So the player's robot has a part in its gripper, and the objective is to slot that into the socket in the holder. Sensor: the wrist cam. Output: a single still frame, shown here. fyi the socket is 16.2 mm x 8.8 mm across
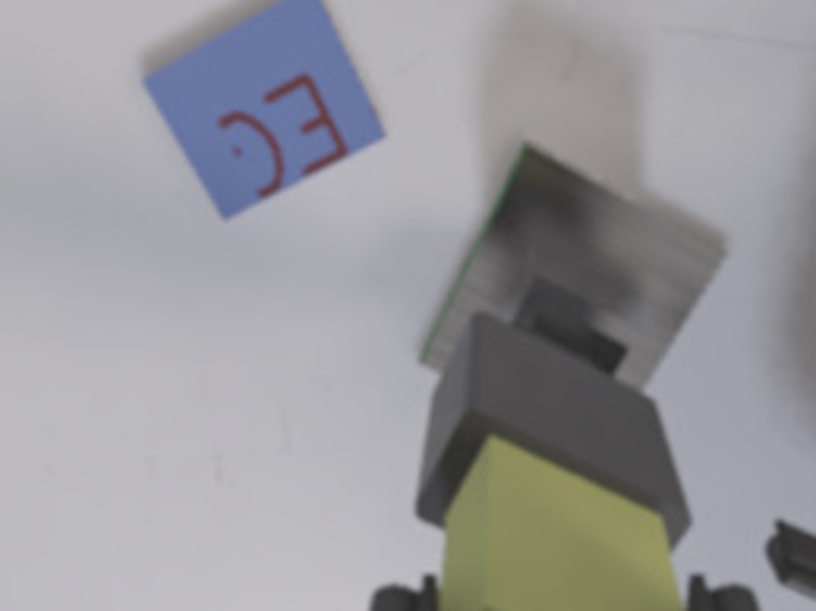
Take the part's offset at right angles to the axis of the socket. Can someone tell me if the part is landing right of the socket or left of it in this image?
It's landing left of it.

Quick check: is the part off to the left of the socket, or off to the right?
It's off to the left.

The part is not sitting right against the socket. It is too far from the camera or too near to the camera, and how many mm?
Too near to the camera, by 3.3 mm.

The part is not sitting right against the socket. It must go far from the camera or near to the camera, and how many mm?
Far from the camera, by 3.3 mm.

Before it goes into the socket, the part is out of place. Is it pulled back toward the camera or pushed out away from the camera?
Pulled back
